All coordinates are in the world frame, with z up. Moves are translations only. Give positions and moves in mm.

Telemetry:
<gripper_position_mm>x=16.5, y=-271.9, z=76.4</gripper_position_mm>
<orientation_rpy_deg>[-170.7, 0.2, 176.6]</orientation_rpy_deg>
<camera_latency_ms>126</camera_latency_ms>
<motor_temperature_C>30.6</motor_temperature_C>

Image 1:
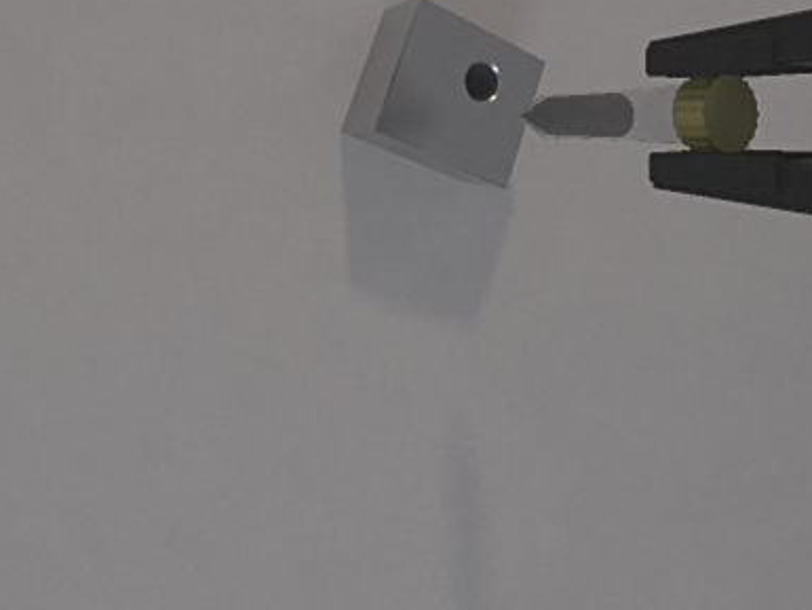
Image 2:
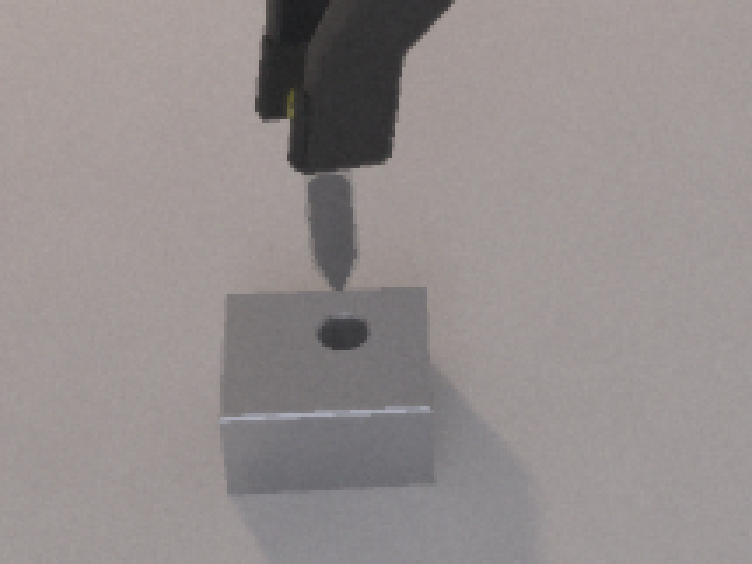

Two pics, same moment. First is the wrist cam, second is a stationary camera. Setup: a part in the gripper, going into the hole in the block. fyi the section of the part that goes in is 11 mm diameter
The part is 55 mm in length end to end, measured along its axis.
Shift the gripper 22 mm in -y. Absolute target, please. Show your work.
Now at x=16.5, y=-271.9, z=76.4
Move by x=0.0, y=-22.0, z=0.0
x: 16.5 + 0.0 = 16.5
y: -271.9 - 22.0 = -293.9
z: 76.4 + 0.0 = 76.4
=> x=16.5, y=-293.9, z=76.4
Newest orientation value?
[-170.7, 0.2, 176.6]
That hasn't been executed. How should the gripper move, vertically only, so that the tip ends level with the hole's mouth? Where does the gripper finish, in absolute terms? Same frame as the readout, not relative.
x=16.5, y=-271.9, z=53.0
